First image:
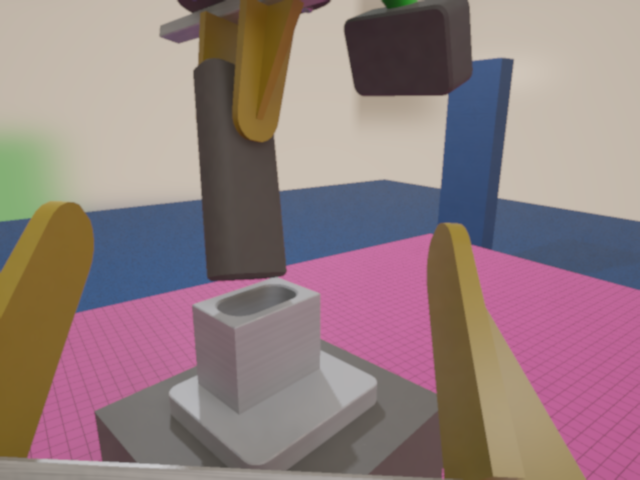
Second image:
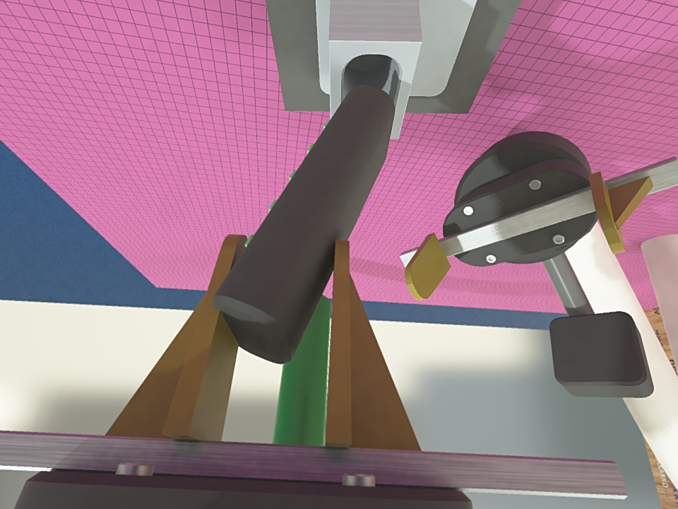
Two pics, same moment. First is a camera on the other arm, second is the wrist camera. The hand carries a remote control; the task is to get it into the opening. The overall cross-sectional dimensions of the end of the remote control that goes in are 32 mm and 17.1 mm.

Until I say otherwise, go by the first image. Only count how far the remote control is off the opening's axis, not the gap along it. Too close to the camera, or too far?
Too close.

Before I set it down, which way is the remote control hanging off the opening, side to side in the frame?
Left

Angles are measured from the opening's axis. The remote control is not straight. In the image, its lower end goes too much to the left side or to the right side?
right

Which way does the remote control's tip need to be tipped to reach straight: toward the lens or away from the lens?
Away from the lens, by 24°.

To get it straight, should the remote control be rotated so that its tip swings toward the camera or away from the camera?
Away from the camera
